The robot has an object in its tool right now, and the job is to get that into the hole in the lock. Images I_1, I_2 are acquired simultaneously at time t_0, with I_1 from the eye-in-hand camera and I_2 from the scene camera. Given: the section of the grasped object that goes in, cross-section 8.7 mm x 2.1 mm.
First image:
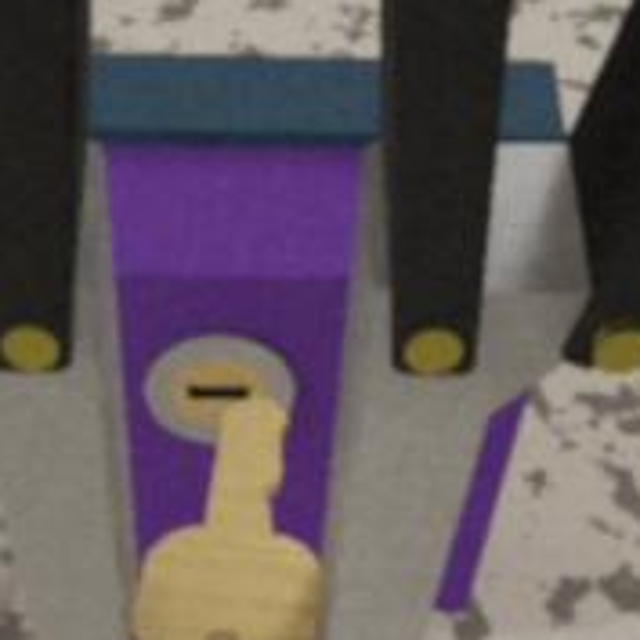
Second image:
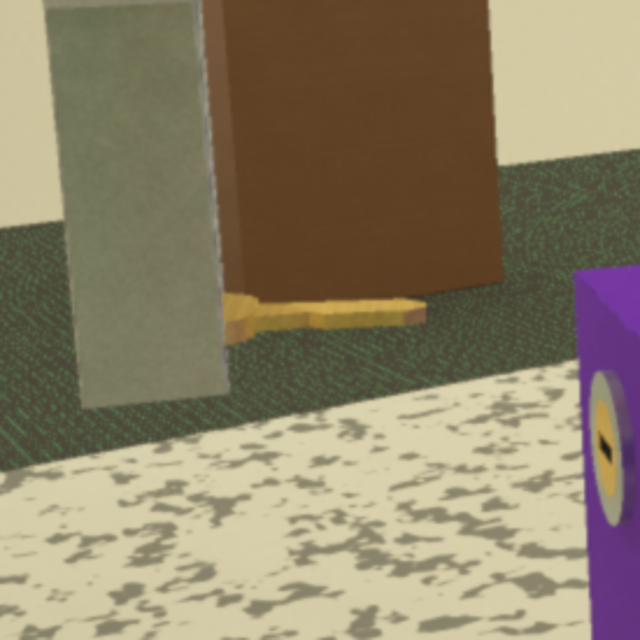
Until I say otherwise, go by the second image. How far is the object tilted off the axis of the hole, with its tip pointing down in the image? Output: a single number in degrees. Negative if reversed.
4

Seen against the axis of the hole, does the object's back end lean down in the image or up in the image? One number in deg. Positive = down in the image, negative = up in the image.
-4

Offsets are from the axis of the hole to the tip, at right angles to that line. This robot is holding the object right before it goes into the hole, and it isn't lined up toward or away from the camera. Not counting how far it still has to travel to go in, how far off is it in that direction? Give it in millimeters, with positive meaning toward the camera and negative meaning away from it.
+11.7 mm

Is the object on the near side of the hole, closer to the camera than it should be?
Yes

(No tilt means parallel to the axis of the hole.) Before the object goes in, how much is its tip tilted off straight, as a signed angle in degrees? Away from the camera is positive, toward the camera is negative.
-6°

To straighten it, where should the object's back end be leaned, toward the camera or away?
It should be leaned toward the camera.
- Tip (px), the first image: [261, 404]
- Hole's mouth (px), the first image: [219, 392]
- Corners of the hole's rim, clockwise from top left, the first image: [188, 385], [250, 386], [249, 399], [188, 398]
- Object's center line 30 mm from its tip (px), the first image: [232, 581]
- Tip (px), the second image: [425, 312]
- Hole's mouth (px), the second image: [605, 448]
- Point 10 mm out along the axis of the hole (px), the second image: [539, 456]
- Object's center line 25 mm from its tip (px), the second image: [242, 318]
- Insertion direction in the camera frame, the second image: [0.96, -0.08, 0.28]
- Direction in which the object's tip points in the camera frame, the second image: [0.98, -0.02, 0.17]
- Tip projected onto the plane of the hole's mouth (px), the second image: [605, 295]
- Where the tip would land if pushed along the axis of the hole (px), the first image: [260, 266]
